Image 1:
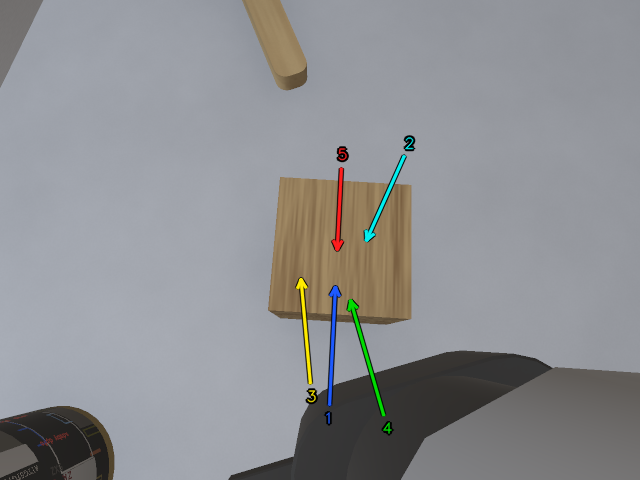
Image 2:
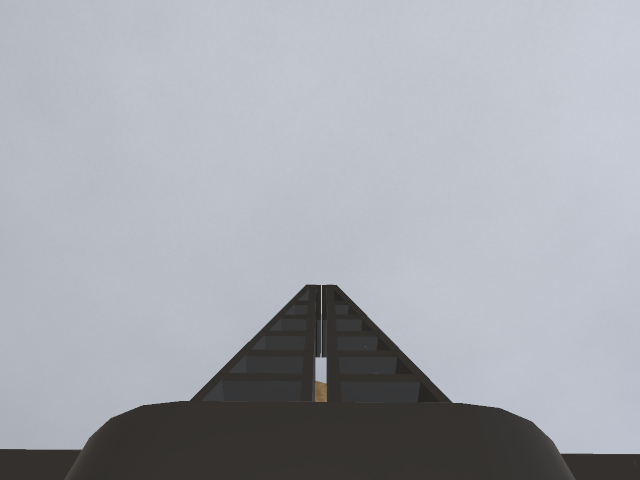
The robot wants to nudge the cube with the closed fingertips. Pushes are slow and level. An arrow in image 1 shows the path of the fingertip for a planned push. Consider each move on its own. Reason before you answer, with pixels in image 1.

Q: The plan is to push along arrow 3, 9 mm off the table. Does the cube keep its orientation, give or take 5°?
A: Center of mass: (338, 258)
Path: (310, 383) to (301, 279)
Looking along the push, its line passes 17 mm left of the center of mass.
Pushing on the left turns it clockwise.
Answer: No

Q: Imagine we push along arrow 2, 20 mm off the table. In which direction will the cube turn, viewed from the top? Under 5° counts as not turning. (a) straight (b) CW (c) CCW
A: Center of mass: (338, 258)
Path: (404, 156) to (366, 239)
Looking along the push, its line passes 8 mm left of the center of mass.
Pushing on the left turns it clockwise.
Answer: b
